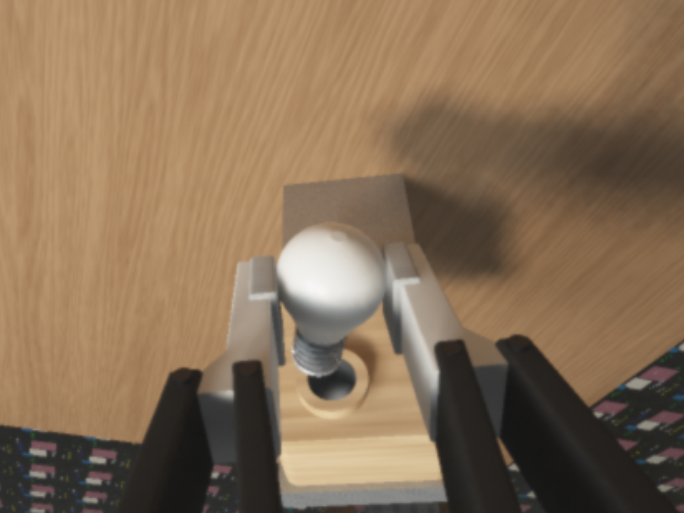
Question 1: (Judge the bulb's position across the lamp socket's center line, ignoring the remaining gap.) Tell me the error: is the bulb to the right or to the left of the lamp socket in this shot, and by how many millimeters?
To the left, 3.9 millimeters

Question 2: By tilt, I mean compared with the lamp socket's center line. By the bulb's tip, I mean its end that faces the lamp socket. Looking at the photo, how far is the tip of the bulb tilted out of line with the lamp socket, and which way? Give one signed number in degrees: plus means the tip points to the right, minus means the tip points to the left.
-14°

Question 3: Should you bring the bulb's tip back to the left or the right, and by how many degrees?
The right, 14°

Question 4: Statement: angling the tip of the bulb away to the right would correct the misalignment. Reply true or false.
true

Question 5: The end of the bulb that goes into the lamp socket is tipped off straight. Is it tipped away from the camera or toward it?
toward

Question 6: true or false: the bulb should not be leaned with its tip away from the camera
false

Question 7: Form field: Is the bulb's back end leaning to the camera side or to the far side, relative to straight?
The back end leans 5° to the far side.

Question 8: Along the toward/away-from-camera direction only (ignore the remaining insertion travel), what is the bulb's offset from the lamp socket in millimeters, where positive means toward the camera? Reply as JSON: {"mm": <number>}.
{"mm": 1.2}
